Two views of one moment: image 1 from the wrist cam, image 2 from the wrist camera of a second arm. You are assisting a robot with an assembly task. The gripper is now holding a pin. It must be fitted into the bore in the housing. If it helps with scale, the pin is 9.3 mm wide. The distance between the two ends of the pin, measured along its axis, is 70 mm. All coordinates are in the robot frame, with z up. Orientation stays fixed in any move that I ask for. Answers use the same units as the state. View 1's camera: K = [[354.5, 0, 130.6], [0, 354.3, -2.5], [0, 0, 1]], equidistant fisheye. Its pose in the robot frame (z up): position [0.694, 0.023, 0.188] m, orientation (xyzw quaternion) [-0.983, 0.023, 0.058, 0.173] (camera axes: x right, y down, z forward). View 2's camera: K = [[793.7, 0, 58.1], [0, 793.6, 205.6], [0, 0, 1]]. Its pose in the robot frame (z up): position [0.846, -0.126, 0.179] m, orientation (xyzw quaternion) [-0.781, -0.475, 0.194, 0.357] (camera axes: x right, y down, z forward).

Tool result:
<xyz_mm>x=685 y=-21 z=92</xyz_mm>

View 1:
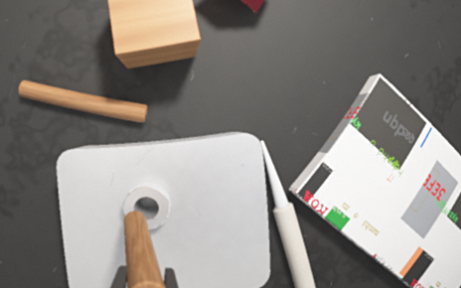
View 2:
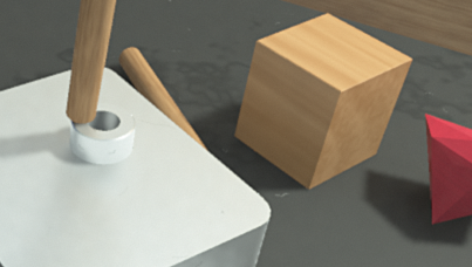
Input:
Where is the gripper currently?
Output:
x=685 y=-21 z=92
